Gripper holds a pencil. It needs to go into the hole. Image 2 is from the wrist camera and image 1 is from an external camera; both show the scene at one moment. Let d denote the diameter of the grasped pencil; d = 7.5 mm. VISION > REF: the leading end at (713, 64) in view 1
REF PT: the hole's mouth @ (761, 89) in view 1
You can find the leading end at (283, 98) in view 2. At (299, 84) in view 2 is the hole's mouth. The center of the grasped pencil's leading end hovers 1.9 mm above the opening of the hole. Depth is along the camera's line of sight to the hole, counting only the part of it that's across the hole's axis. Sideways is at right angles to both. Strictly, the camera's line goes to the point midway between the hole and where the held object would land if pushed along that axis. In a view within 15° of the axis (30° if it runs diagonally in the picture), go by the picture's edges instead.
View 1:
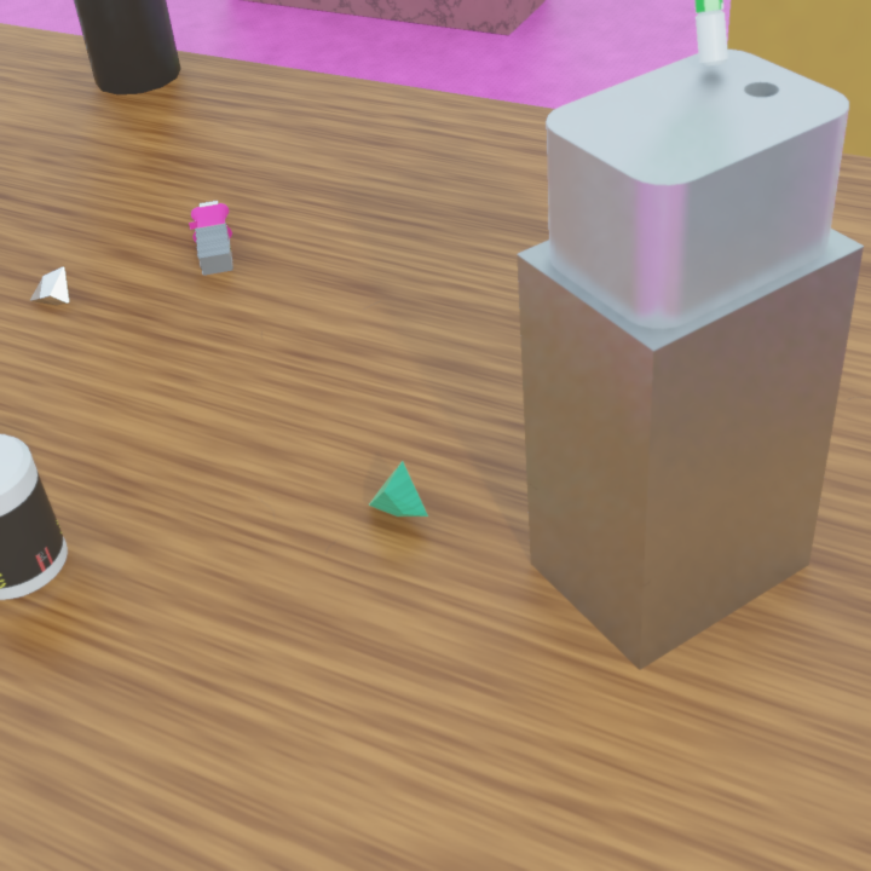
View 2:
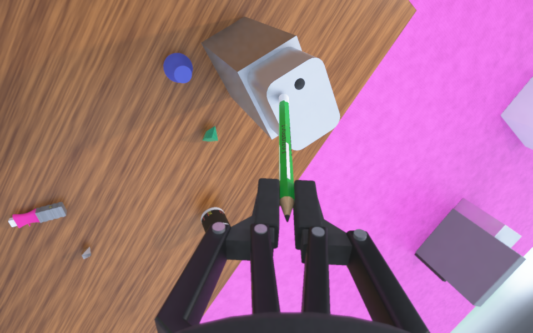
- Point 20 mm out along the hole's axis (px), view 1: (768, 15)
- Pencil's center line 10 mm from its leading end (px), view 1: (710, 26)
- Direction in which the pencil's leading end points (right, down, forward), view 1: [0.14, 0.95, 0.28]
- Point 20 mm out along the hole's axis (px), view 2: (312, 92)
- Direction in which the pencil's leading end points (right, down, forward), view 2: [0.03, -0.53, 0.85]
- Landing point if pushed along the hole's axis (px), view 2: (282, 97)
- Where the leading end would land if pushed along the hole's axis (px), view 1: (713, 71)

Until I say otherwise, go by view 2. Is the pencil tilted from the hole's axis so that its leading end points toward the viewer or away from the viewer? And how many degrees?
Away, 20°

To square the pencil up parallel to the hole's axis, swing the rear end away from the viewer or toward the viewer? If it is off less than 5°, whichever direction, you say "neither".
Away

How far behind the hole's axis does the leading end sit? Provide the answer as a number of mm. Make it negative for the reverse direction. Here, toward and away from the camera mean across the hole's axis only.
-6.5

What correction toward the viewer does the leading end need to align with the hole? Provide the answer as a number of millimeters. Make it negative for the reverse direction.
-6.5

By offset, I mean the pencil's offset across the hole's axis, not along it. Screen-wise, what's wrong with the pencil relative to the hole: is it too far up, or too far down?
It's too far down on the screen.

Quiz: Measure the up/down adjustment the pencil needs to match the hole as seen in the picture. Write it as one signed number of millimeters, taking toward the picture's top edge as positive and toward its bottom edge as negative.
+15.2 mm

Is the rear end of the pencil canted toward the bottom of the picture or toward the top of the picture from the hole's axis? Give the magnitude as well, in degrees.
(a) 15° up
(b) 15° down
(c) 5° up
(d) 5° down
b

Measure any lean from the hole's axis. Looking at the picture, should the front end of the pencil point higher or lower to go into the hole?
lower
